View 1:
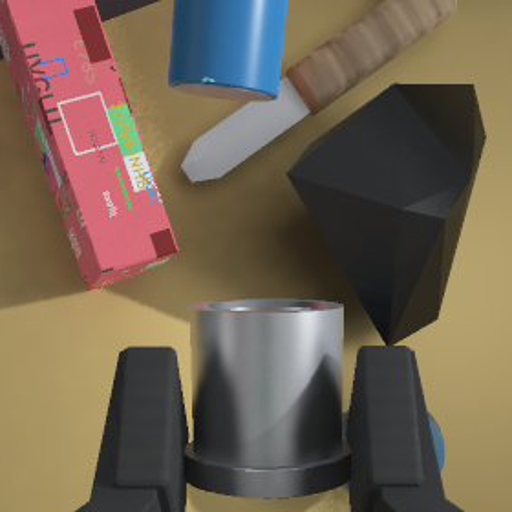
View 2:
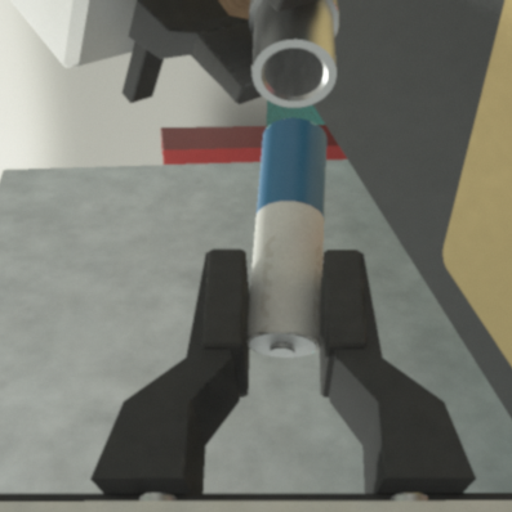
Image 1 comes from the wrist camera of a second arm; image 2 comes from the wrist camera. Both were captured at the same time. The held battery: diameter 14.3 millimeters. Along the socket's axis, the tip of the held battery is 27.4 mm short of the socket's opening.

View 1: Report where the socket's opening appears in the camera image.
(266, 305)

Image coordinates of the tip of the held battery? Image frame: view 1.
(222, 93)

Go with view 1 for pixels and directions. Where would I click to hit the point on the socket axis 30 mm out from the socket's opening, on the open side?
(265, 74)

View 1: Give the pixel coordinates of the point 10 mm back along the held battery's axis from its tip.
(230, 10)

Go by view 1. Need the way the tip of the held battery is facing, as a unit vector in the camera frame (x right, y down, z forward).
[-0.11, 0.97, 0.24]

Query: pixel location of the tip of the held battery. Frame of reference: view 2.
(295, 138)

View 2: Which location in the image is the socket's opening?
(294, 75)

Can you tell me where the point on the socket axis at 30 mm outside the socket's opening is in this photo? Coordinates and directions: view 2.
(294, 165)

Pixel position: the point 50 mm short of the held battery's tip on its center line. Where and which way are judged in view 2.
(282, 346)

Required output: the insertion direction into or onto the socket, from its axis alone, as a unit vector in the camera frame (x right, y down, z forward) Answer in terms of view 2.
[-0.01, -0.87, 0.50]

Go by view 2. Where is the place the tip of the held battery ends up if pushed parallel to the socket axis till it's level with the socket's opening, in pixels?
(294, 55)

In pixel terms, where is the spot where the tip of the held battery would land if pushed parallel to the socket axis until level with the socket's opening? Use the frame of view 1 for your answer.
(226, 307)

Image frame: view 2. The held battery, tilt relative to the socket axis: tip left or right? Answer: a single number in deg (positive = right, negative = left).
+3

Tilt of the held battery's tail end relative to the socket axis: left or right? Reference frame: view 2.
Left

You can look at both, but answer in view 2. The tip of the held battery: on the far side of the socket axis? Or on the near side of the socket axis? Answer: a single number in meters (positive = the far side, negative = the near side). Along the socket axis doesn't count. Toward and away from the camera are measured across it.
-0.0060

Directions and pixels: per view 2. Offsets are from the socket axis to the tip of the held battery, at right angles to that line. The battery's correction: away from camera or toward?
Away from the camera.

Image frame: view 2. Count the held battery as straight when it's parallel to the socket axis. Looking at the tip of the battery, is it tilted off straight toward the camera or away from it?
Toward

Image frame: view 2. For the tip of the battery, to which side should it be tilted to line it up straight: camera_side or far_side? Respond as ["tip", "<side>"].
["tip", "far_side"]

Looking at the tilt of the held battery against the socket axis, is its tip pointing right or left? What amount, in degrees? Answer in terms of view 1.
Left, 6°
